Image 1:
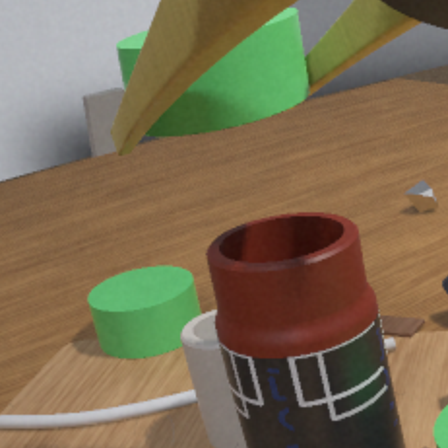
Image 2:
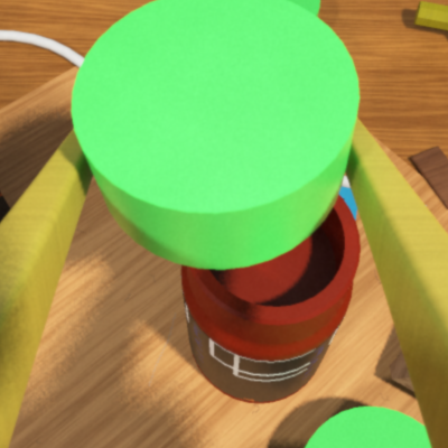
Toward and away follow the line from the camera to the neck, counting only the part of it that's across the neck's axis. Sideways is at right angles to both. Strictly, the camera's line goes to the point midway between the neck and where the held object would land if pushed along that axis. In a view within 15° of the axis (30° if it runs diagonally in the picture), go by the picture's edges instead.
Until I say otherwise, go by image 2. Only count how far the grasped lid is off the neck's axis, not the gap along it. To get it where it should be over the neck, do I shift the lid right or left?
right
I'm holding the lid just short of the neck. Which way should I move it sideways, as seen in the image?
Right.
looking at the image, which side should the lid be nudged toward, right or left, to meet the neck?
right
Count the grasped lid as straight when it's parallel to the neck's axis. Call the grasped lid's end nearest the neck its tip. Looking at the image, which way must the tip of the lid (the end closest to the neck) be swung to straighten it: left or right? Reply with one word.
left
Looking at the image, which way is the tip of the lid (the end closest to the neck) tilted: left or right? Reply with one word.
right
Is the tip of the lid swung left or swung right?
It's swung right.
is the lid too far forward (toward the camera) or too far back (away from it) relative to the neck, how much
too far forward, 2.7 mm
